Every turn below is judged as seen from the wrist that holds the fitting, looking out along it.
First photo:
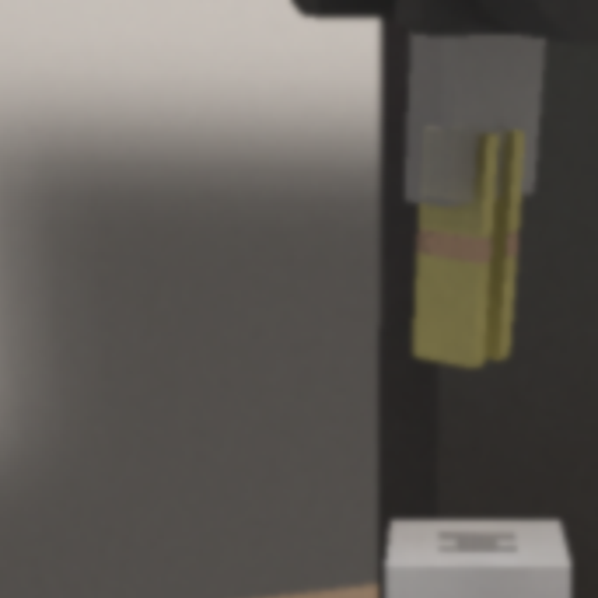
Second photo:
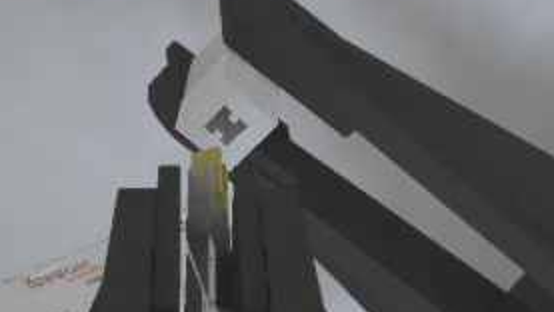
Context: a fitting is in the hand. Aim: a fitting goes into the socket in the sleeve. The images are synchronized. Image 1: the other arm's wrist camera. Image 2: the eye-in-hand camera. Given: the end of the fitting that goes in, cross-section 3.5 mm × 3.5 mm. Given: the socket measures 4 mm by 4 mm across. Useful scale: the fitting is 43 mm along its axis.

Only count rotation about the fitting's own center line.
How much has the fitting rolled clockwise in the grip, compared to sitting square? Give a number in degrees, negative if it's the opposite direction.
-17.6
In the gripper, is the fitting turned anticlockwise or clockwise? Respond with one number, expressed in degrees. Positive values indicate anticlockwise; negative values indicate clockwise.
17.6
